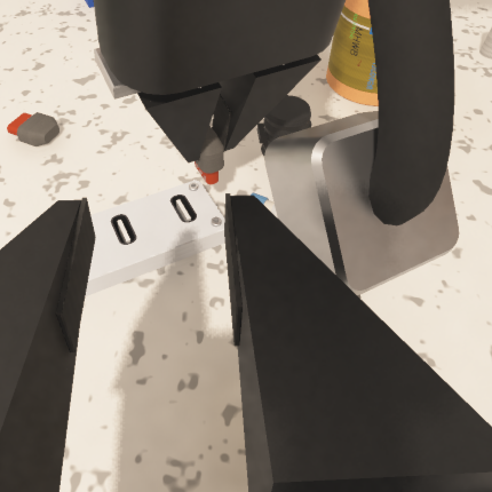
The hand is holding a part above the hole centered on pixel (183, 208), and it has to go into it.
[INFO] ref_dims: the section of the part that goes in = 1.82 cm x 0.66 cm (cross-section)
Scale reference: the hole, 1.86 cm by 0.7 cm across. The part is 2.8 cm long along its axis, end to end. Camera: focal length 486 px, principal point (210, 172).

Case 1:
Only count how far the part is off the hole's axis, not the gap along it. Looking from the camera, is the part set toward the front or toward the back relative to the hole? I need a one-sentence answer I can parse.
It is set toward the back.
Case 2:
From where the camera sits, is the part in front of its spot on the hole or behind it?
behind
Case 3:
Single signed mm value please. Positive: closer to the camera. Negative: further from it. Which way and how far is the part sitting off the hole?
-9.1
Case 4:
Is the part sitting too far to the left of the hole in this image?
No
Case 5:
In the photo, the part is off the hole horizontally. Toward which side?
The right side
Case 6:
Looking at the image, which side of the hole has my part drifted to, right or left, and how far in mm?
Right, 12.5 mm
